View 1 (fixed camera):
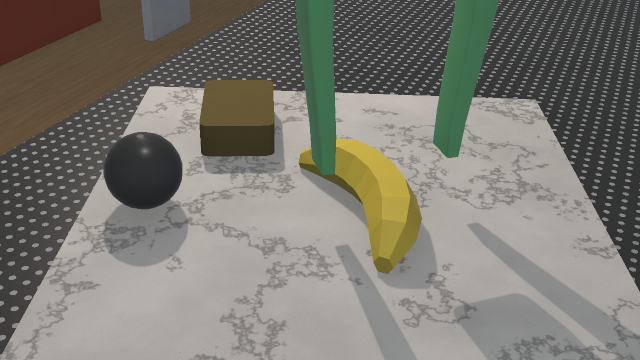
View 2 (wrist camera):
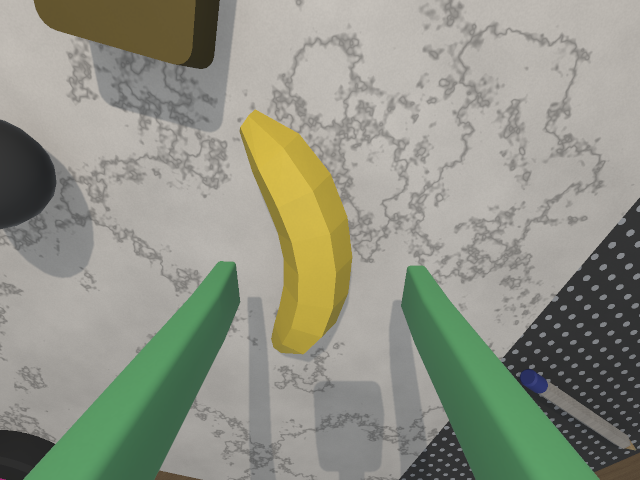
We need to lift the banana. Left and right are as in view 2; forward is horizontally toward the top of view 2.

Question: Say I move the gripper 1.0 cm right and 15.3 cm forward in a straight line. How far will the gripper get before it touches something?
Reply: All the way
